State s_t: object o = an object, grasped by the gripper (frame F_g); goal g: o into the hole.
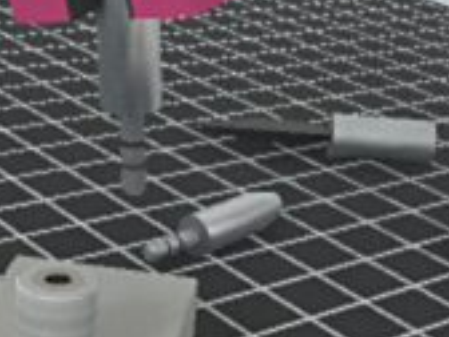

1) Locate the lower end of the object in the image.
(134, 191)

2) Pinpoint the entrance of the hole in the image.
(58, 279)

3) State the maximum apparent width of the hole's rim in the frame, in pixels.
28 px

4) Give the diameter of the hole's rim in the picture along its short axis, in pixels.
12 px

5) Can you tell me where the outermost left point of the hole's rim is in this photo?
(44, 278)

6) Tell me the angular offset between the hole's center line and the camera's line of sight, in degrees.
64 degrees

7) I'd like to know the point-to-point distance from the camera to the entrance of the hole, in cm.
19.5 cm

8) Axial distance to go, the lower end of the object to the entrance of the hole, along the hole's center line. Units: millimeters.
11.6 mm

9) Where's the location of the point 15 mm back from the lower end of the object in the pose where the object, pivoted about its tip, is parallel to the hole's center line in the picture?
(140, 94)

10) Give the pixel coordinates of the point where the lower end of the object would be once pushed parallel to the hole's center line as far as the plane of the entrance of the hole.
(129, 262)

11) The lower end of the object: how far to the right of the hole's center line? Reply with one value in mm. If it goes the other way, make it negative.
10.3

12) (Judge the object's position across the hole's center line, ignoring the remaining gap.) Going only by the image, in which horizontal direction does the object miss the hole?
Rightward

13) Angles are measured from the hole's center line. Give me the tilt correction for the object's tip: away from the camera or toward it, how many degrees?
Toward the camera, 4°

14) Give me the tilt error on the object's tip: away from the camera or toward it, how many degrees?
Away from the camera, 4°

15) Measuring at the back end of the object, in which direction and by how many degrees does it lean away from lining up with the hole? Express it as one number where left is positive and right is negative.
+5°

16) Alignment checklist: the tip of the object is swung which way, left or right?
right

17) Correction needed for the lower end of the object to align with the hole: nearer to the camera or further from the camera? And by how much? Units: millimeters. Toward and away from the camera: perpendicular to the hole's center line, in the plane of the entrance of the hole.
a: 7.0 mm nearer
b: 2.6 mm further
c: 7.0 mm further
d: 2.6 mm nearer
a

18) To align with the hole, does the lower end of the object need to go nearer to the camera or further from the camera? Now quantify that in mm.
Nearer, 7.0 mm
